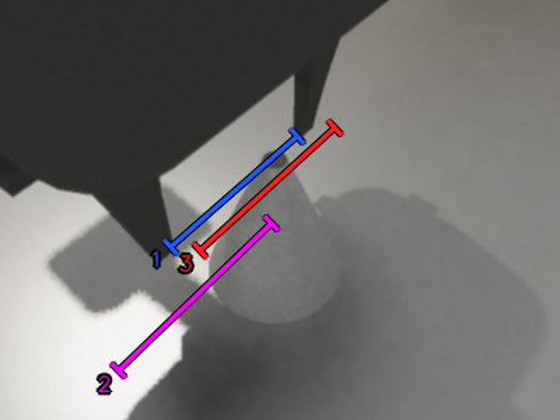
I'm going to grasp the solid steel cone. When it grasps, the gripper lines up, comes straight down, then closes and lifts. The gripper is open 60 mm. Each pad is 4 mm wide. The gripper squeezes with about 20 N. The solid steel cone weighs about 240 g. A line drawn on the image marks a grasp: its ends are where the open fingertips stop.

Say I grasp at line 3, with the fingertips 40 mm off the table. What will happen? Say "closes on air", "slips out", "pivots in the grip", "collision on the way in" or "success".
success
